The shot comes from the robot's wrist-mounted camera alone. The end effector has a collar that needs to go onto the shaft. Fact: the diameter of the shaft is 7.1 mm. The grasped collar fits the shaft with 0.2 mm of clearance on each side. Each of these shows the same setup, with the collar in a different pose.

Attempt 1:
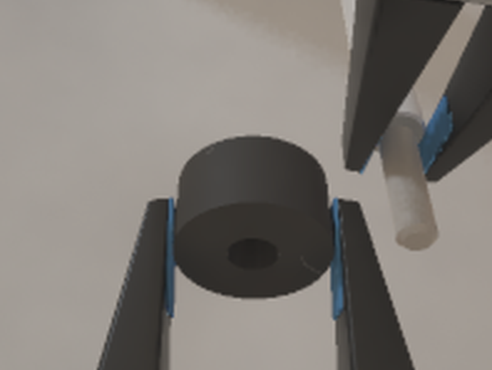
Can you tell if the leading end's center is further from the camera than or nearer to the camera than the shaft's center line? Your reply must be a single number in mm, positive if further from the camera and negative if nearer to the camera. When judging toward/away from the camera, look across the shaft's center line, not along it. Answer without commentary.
-19.3
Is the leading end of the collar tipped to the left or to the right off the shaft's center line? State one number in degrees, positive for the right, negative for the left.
0.3
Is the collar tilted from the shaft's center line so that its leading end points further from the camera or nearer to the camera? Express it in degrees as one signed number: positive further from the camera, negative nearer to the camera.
0.1
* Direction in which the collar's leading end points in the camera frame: [0.05, -0.71, 0.70]

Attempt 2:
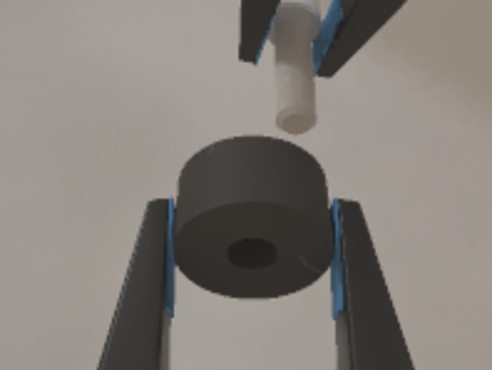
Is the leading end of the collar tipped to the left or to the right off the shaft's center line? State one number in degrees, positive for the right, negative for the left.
-1.4
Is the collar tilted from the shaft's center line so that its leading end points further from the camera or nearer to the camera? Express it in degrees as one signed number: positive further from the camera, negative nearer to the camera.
2.5
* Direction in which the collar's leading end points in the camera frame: [0.05, -0.71, 0.70]

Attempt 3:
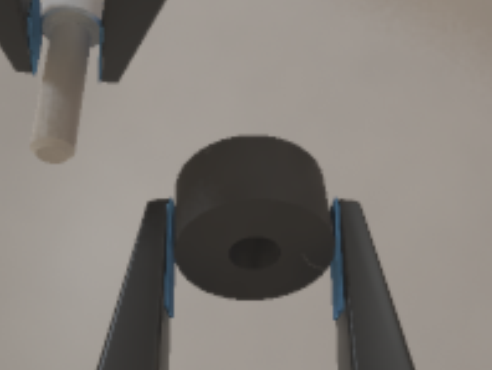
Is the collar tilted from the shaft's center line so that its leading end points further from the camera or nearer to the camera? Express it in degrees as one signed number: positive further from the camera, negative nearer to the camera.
14.0
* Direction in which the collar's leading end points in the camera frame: [0.00, -0.69, 0.72]

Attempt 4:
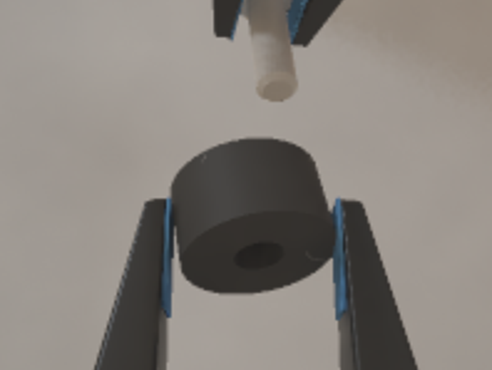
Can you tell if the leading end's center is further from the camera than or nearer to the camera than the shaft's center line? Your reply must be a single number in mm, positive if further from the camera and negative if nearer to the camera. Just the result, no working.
1.9
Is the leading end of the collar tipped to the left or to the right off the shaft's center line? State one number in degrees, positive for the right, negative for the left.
-5.9
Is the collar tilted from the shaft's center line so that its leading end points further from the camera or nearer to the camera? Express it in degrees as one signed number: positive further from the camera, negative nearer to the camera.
-4.9
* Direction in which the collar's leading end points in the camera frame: [-0.13, -0.78, 0.62]

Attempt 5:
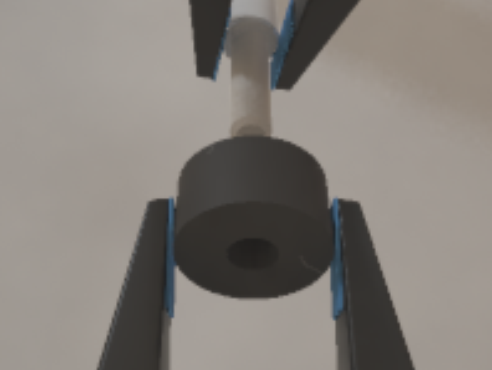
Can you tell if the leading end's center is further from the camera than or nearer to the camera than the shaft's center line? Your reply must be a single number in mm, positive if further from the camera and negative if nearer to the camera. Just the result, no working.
0.0
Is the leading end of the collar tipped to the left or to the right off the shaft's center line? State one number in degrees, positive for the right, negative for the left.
0.0
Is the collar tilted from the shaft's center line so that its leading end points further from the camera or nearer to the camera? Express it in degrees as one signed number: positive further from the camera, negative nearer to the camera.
0.0
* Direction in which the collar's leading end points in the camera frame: [0.05, -0.71, 0.70]

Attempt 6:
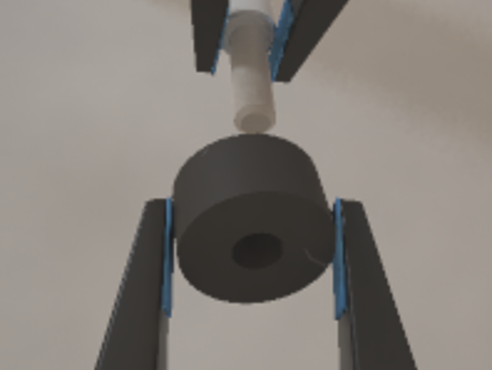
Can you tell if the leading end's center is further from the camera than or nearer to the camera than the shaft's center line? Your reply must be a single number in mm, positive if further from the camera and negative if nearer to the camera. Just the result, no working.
2.2
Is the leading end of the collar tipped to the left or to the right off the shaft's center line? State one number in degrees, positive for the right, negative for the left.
-5.0
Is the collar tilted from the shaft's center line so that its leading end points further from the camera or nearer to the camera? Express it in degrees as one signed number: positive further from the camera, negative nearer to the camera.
3.3
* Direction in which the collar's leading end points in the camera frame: [-0.08, -0.63, 0.77]

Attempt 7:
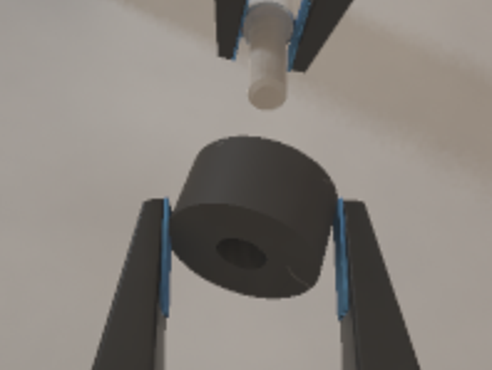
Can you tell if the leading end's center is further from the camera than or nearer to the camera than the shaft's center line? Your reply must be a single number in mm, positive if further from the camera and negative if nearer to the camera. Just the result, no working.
1.6
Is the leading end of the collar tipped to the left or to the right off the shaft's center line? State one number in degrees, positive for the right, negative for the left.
14.3
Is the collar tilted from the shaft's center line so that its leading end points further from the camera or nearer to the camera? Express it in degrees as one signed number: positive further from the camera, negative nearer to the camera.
-11.1
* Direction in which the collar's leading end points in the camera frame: [0.31, -0.73, 0.61]

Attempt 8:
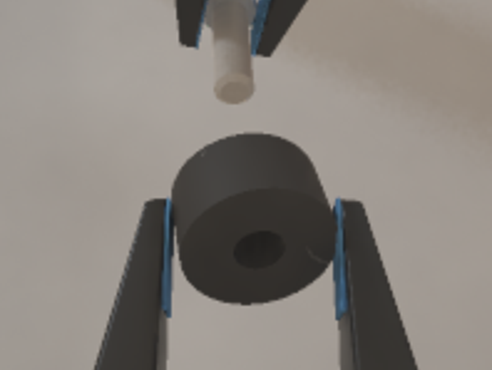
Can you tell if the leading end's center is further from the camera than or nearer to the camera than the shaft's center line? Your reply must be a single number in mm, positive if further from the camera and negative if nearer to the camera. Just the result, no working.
3.5
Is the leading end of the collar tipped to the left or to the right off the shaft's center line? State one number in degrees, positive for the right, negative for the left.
-7.4
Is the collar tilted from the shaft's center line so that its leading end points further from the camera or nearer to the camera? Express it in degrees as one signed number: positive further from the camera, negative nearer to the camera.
5.2
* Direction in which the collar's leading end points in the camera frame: [-0.11, -0.60, 0.79]
